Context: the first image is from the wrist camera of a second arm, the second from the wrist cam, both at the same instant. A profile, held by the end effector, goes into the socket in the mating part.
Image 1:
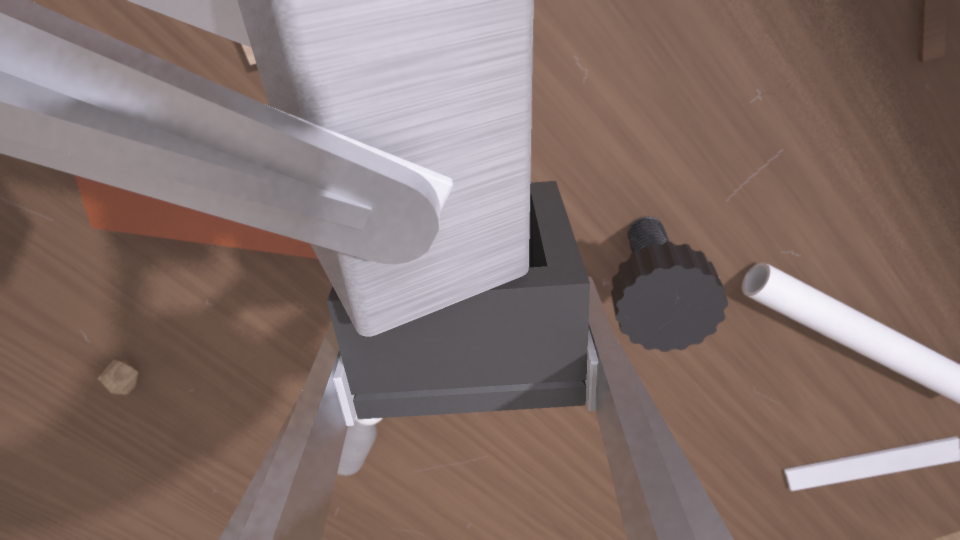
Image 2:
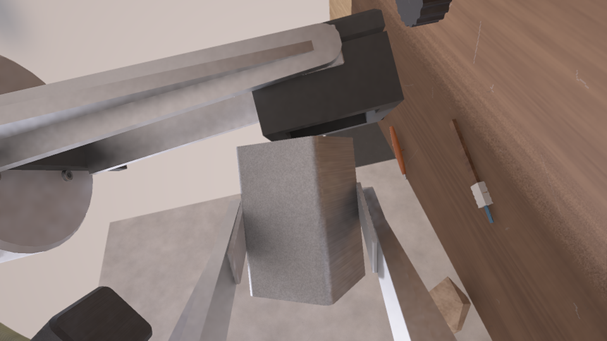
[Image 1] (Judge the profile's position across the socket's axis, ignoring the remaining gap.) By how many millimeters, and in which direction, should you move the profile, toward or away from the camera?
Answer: 11.9 mm away from the camera
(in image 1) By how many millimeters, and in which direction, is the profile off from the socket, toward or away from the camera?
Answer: 11.9 mm toward the camera
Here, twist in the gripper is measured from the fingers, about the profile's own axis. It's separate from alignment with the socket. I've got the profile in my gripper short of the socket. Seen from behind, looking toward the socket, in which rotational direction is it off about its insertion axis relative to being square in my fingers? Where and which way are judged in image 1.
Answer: Counter-clockwise
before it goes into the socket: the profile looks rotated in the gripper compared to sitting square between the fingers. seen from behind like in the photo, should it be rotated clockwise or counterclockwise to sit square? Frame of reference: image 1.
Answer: clockwise
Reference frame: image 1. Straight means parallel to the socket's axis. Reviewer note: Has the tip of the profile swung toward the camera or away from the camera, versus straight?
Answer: The tip has swung 8.8° away from the camera.
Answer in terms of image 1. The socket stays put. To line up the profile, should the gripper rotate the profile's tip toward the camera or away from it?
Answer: Rotate the tip 8.8° toward the camera.
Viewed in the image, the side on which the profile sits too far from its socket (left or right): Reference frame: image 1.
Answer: Left
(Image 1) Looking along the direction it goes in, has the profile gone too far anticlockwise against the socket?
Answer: Yes
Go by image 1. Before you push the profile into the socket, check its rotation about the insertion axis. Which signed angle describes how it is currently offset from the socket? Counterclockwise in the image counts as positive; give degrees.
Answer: +27.6°
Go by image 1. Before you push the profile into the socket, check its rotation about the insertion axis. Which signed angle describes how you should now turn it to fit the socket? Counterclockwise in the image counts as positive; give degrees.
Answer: -27.6°
